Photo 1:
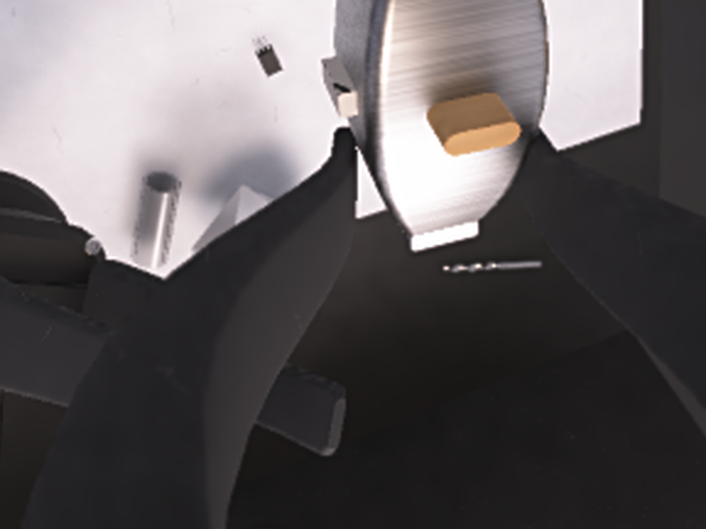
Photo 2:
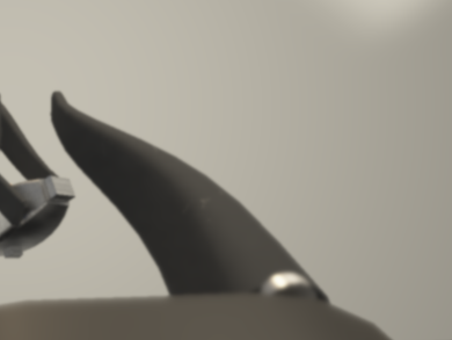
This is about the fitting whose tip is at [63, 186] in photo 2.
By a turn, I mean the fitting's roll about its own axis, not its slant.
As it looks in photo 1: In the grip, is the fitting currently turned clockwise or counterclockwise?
Counterclockwise

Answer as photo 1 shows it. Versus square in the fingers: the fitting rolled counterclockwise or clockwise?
Counterclockwise

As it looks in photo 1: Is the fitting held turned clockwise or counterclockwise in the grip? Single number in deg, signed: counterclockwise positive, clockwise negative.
16

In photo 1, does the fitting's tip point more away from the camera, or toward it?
Away

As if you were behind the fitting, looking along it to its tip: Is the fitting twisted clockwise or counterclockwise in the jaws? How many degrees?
Counterclockwise, 16 deg
